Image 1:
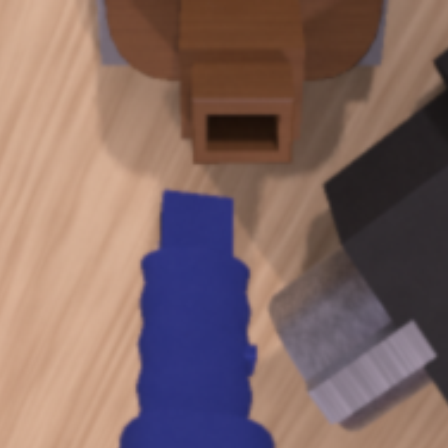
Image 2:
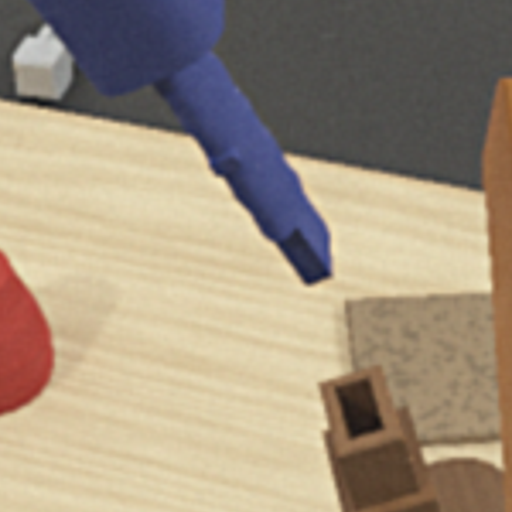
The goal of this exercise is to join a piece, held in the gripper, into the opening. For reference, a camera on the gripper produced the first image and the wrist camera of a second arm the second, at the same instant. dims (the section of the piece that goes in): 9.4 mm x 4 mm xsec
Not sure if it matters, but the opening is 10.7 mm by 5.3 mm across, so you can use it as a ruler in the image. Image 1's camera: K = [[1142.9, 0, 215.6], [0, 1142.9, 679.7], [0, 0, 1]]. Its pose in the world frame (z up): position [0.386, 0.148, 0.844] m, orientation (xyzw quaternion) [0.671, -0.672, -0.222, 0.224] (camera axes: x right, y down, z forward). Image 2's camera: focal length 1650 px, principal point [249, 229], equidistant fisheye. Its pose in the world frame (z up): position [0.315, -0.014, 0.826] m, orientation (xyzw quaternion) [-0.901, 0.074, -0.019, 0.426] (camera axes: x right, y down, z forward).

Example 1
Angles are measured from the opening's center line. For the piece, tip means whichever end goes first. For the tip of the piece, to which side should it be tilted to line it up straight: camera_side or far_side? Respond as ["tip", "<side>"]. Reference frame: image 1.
["tip", "far_side"]
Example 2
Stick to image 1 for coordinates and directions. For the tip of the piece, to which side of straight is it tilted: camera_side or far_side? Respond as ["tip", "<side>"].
["tip", "camera_side"]
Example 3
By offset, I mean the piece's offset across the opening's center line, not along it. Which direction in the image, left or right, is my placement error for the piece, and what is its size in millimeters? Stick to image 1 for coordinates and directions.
Left, 6.6 mm
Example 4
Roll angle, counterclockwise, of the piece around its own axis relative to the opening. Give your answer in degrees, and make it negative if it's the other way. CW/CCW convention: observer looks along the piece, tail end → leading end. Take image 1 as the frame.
-9
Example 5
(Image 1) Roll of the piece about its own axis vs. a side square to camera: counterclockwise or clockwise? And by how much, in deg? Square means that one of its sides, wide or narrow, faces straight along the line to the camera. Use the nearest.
clockwise, 7°
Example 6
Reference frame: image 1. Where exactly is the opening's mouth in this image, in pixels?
[242, 133]
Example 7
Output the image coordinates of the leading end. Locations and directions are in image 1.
[196, 205]
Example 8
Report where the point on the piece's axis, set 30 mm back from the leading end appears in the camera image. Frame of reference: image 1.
[194, 379]
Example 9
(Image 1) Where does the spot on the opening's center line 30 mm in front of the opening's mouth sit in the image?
[246, 239]
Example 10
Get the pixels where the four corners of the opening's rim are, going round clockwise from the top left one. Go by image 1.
[206, 114], [279, 114], [278, 151], [206, 151]
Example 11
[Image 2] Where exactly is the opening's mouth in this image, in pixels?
[358, 408]
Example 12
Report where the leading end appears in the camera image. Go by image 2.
[319, 258]
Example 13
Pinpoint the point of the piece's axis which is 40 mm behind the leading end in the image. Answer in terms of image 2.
[168, 48]
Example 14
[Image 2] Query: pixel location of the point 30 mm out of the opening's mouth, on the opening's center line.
[308, 254]
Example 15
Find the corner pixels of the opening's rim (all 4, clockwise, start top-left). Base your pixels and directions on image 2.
[333, 387], [369, 376], [385, 429], [348, 440]
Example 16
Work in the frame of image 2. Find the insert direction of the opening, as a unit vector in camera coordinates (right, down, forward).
[0.26, 0.72, 0.64]
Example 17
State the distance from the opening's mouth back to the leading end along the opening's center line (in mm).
22.9 mm
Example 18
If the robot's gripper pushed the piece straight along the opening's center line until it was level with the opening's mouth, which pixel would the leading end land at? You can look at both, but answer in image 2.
[356, 373]
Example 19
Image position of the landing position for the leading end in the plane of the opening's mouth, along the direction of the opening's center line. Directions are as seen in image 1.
[197, 126]
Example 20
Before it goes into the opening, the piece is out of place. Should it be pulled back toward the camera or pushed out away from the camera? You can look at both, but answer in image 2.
Pulled back
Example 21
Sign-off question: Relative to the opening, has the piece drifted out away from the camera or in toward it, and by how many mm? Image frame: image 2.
Out away from the camera, 6.6 mm
